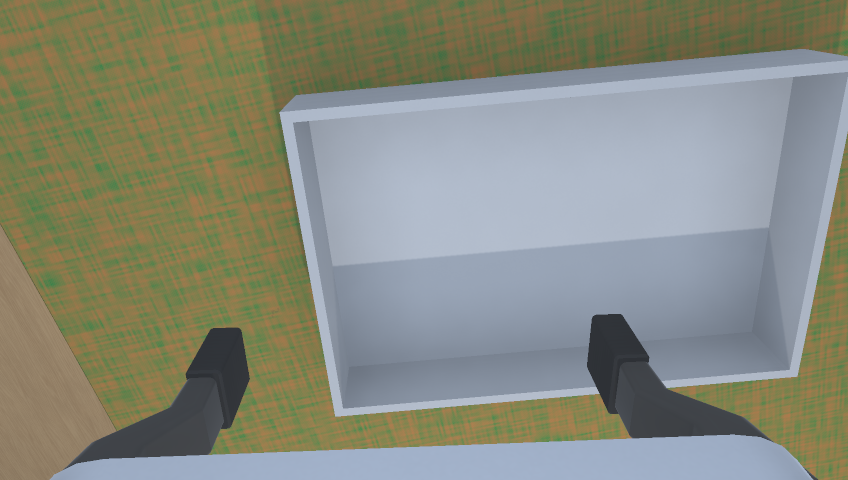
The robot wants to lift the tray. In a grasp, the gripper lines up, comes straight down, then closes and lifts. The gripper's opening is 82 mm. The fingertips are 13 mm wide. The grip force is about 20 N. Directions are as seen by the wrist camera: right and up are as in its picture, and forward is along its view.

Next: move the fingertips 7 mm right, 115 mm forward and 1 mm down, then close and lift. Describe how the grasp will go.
A finger hits the tray on the way in.

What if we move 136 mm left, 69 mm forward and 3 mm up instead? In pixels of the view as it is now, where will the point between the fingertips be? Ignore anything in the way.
(39, 304)

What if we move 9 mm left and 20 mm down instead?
(381, 431)
